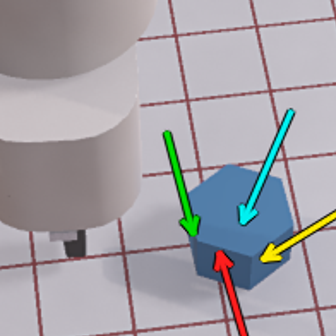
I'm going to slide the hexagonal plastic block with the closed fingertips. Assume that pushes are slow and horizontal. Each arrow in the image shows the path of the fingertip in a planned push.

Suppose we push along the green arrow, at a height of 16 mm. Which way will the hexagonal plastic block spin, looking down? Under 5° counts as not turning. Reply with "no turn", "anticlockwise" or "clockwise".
anticlockwise
